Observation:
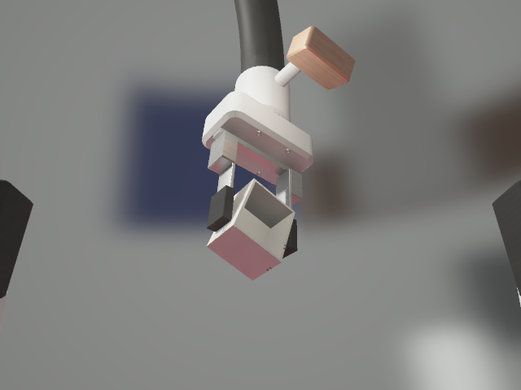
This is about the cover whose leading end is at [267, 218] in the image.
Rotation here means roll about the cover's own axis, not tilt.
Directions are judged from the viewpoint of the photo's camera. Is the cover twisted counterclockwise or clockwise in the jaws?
Clockwise
